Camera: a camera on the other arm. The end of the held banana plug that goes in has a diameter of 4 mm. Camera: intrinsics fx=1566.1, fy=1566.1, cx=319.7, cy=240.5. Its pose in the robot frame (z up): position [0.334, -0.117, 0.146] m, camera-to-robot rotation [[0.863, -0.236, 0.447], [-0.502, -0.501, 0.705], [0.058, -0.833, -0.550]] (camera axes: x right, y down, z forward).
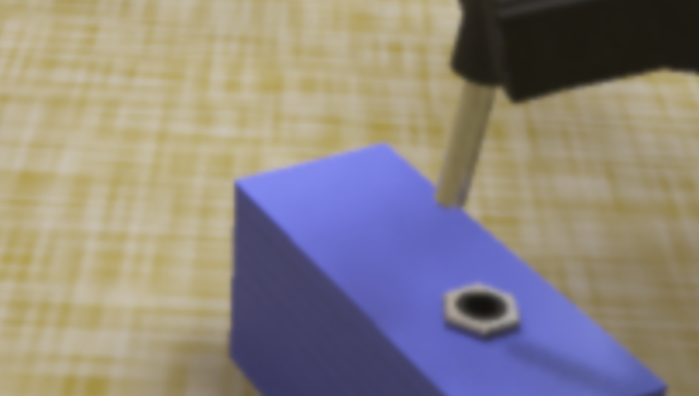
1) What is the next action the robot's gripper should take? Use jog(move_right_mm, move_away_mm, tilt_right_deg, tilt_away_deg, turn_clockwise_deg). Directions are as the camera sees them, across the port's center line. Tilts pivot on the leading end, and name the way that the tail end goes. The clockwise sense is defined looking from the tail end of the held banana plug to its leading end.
jog(5.6, -0.8, -7, -3, 0)
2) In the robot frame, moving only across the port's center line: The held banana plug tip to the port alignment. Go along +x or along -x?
+x
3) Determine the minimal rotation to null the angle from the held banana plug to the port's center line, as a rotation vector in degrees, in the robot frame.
[-2, -7, 0]
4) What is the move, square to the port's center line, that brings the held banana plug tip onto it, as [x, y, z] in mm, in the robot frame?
[3.8, -4.1, 0.0]
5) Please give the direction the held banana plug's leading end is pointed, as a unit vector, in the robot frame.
[-0.12, 0.04, -0.99]
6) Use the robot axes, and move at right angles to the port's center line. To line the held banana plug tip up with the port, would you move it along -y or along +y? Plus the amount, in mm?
-y, 4.1 mm
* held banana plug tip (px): (448, 204)
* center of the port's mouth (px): (481, 305)
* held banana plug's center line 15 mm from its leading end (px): (477, 94)
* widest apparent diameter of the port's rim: 36 px
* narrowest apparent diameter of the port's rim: 20 px
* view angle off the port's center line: 55°
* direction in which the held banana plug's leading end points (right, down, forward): [-0.18, 0.84, 0.52]
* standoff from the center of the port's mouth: 13.6 mm
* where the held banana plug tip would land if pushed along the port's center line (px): (437, 296)
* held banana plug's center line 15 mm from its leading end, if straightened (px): (462, 94)
